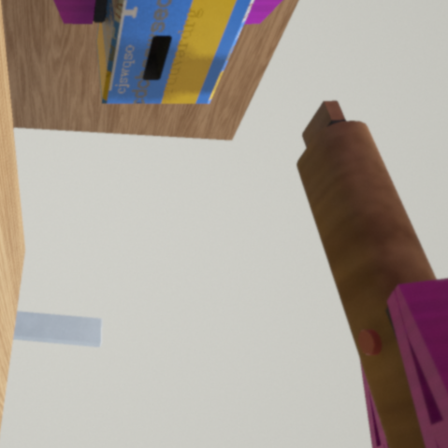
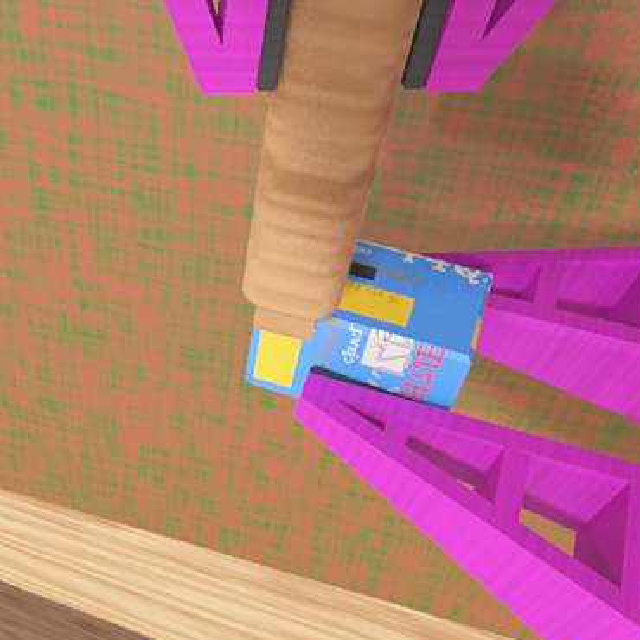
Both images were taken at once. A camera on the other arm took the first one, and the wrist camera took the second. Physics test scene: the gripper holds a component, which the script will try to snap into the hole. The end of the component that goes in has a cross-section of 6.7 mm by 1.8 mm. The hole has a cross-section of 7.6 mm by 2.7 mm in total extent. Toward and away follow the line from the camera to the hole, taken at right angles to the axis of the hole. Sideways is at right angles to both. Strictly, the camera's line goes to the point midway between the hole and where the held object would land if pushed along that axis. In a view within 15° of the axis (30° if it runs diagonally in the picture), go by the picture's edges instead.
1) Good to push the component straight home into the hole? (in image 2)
Not yet. Twist the component 3 deg clockwise, as seen from its tail end. Move the component 5.7 mm right and 21.7 mm farther from the camera. Then slide it straight in.
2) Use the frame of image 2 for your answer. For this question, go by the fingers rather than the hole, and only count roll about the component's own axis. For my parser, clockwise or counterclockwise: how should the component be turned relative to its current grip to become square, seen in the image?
counterclockwise
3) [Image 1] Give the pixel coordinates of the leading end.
[318, 117]
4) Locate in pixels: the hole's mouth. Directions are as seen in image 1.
[156, 59]
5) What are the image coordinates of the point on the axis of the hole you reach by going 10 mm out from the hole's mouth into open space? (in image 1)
[166, 111]
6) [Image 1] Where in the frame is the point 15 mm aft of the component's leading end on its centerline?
[353, 208]
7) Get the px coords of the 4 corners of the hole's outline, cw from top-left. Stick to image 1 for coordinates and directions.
[152, 35], [172, 35], [160, 80], [141, 80]
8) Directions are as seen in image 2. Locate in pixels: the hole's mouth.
[347, 267]
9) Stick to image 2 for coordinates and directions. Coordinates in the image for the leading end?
[283, 330]
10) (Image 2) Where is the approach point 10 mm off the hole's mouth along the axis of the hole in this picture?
[364, 204]
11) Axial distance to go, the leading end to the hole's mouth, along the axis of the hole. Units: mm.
7.9 mm
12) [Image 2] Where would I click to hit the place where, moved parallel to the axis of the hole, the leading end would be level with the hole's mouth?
[273, 376]
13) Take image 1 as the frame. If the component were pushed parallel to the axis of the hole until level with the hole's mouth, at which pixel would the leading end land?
[302, 78]
